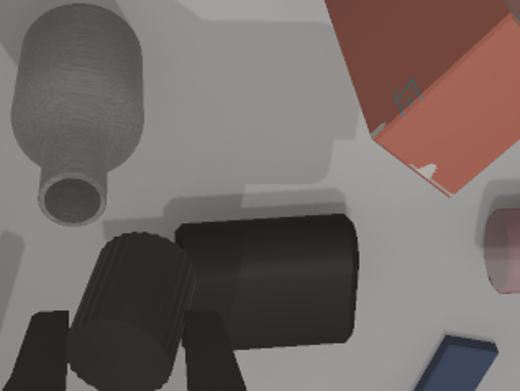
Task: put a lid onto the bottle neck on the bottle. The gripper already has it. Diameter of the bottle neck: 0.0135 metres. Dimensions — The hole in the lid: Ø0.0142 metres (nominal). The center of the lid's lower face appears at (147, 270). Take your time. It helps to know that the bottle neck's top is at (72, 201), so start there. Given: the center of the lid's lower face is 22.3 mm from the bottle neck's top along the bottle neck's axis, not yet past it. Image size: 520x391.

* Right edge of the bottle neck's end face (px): (106, 201)
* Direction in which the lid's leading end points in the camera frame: [0.17, -0.62, 0.77]
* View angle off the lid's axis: 43.6 degrees
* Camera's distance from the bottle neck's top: 20.3 cm
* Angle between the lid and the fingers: 13.7 degrees
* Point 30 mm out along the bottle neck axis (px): (65, 305)
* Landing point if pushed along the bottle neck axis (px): (145, 196)
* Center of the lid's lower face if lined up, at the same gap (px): (67, 275)
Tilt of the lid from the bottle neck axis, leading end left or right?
Right
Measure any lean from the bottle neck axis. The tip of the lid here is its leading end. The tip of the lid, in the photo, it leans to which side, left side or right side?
right
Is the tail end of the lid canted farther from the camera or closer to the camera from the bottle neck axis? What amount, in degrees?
Farther, 1.8 degrees
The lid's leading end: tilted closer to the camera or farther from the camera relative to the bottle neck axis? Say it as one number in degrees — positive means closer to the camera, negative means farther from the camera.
1.8
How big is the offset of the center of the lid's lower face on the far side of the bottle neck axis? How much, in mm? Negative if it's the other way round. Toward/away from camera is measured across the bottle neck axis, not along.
-1.5
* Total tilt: 13.7 degrees
